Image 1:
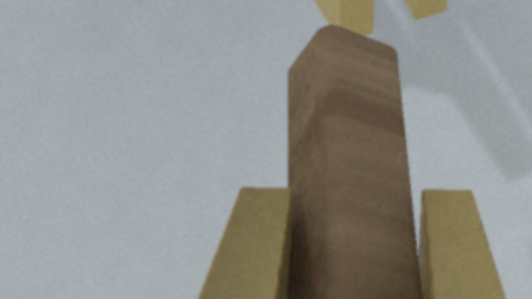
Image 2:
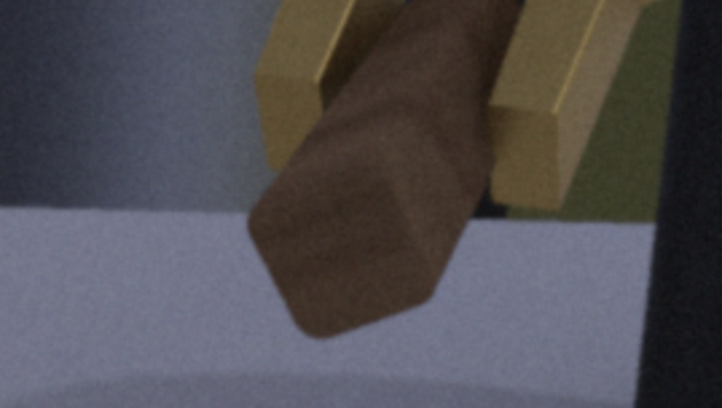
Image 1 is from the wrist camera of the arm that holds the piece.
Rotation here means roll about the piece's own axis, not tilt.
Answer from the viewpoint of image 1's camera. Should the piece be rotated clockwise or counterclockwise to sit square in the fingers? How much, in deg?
Counterclockwise, 28.7°

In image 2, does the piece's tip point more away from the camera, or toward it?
Toward

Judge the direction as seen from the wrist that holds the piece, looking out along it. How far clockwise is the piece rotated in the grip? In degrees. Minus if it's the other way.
28.7
